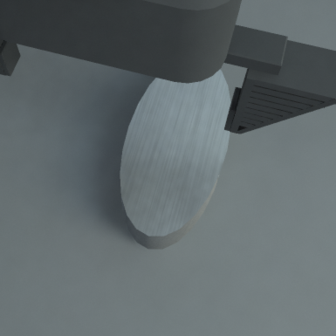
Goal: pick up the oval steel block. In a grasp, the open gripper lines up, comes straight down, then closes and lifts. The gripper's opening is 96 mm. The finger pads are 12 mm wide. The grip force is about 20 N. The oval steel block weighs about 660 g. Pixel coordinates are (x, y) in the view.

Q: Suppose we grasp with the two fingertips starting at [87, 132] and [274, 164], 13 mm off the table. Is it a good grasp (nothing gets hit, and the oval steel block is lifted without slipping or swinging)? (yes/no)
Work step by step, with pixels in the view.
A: Way in: clear.
The fingers overlap it by 7 mm from their tips.
Width at the pads: 50 mm
Once gripped, the pads press on it head-on.
Weight: about 660 g
Center of mass: [176, 147], 2 mm horizontally from the middle of where it's gripped
The pads can hold that.
Answer: yes
